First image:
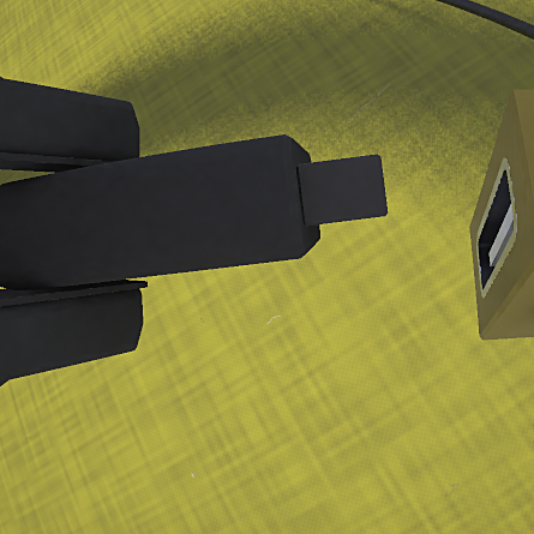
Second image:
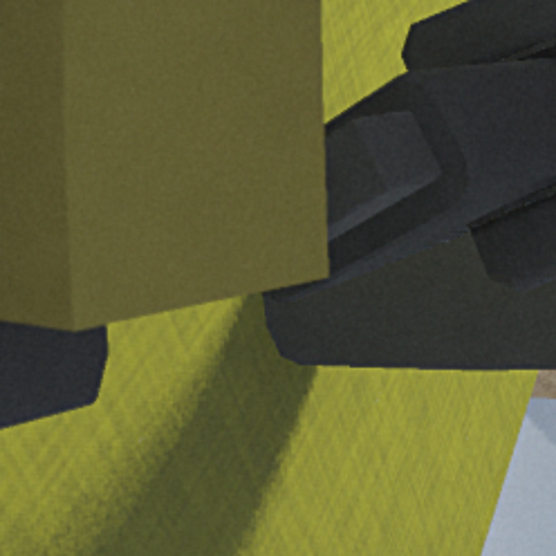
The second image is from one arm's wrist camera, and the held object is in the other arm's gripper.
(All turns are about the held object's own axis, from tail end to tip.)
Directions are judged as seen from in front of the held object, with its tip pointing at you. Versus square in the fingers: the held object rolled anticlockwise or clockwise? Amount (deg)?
2 degrees anticlockwise
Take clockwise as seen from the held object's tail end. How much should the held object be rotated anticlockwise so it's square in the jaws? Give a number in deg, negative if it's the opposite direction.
2
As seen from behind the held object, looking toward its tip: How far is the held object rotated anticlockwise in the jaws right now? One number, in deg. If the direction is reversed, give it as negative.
-2
